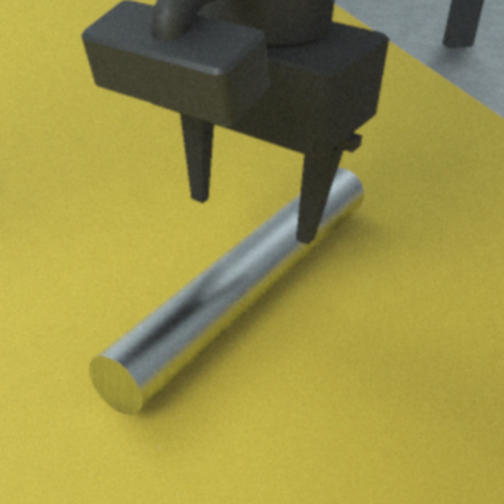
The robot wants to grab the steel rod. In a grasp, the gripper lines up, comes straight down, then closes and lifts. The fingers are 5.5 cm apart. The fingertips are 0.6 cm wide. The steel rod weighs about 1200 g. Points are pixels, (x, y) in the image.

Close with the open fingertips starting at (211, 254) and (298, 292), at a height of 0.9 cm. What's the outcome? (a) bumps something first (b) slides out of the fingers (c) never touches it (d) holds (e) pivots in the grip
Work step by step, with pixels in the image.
Way in: clear.
The fingers overlap it by 2.1 cm from their tips.
Width at the pads: 2.9 cm
Once gripped, the pads press on it head-on.
Weight: about 1200 g
Center of mass: (249, 270), 0.6 cm horizontally from the middle of where it's gripped
The pads can hold that.
Answer: d
